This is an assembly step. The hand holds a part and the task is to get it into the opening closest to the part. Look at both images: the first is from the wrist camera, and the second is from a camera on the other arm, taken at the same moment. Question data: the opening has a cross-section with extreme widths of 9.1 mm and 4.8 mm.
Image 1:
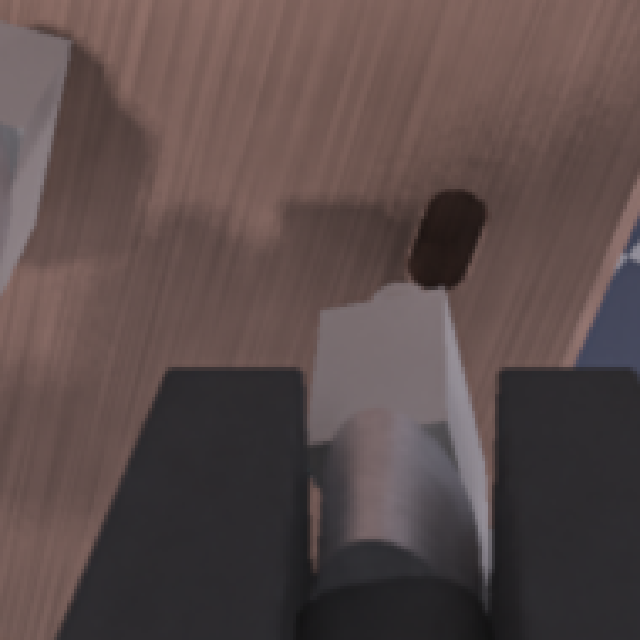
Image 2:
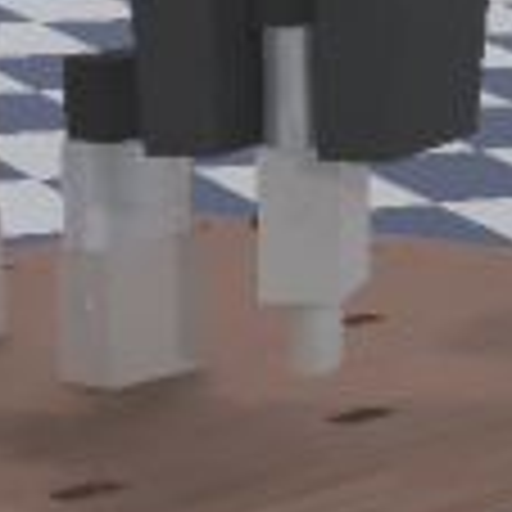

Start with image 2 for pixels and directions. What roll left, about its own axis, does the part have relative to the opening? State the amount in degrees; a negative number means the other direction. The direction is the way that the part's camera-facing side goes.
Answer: -29
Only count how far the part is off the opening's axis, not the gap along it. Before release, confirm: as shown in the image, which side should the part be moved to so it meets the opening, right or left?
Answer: Right
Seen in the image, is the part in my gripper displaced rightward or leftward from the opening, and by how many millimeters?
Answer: Leftward, 4.6 mm
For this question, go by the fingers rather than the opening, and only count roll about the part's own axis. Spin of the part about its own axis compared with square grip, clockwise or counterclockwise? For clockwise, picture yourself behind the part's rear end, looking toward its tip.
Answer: counterclockwise
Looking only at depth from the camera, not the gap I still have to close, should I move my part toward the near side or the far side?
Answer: Toward the far side.
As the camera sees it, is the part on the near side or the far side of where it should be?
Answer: the near side
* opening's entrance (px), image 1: [446, 243]
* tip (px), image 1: [406, 330]
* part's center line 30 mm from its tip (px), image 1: [402, 584]
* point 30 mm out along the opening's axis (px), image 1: [458, 466]
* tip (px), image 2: [316, 367]
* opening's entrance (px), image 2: [359, 414]
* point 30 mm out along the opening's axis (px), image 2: [359, 143]
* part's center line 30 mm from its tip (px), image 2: [312, 91]
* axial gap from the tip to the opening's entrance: 6.0 mm
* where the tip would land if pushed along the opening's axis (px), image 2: [316, 420]
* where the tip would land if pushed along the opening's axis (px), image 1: [406, 292]
